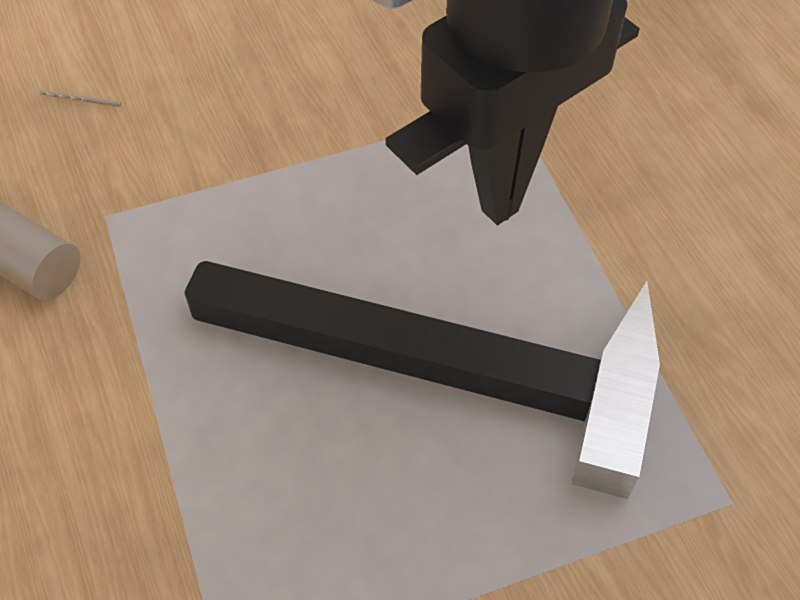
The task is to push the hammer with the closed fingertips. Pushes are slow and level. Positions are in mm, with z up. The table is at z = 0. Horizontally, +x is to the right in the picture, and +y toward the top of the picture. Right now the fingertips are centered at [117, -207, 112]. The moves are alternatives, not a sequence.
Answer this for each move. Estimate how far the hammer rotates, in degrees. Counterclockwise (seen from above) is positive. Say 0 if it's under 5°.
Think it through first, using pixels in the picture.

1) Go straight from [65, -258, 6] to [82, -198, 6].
Center of mass: [592, 393]
Path: [398, 395] to [427, 306]
Looking along the push, its line passes 106 mm left of the center of mass.
Pushing on the left turns it clockwise.
Answer: -26

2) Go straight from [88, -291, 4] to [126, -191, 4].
Center of mass: [592, 393]
Path: [440, 449] to [499, 298]
Looking along the push, its line passes 70 mm left of the center of mass.
Pushing on the left turns it clockwise.
Answer: -45

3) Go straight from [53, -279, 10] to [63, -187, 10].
Center of mass: [592, 393]
Path: [377, 426] to [394, 287]
Looking along the push, its line passes 119 mm left of the center of mass.
Pushing on the left turns it clockwise.
Answer: -24
